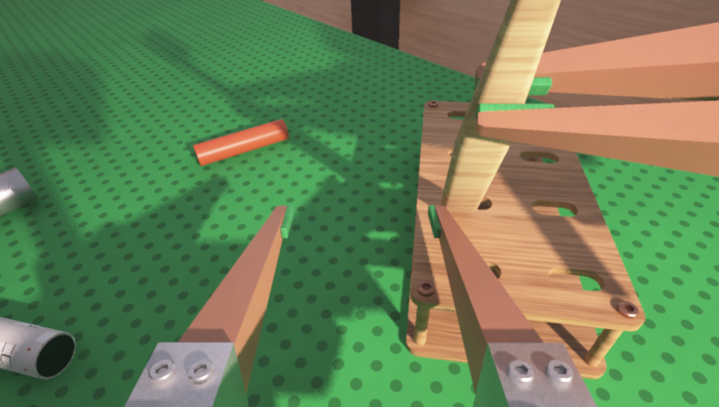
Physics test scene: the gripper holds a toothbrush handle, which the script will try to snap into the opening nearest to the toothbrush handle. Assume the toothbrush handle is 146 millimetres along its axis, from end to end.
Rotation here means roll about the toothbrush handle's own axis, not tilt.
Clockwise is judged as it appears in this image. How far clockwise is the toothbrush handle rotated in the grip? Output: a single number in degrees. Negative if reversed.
0

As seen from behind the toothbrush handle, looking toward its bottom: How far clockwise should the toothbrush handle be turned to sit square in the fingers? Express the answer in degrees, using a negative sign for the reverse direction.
0
